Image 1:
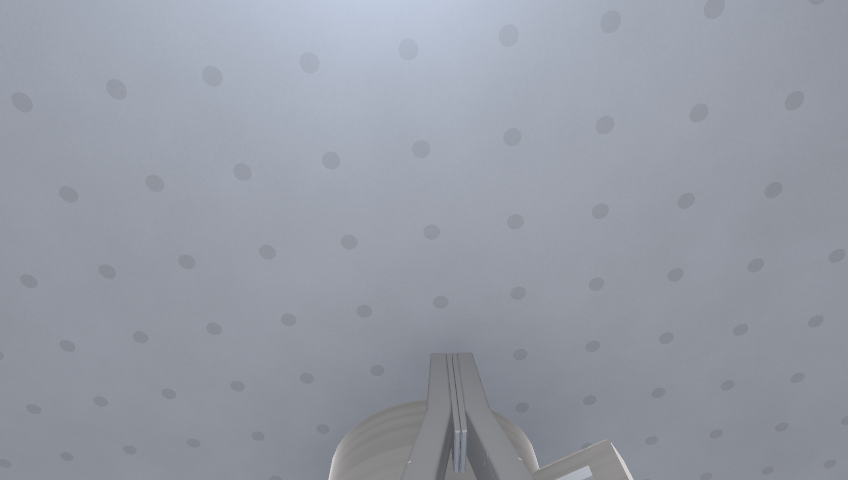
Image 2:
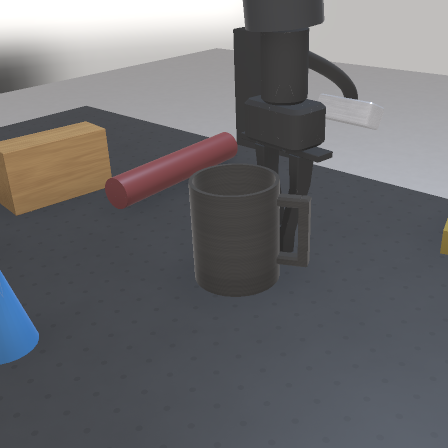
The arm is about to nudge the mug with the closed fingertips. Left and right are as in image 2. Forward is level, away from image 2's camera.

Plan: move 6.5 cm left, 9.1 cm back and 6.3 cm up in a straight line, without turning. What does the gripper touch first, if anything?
The mug
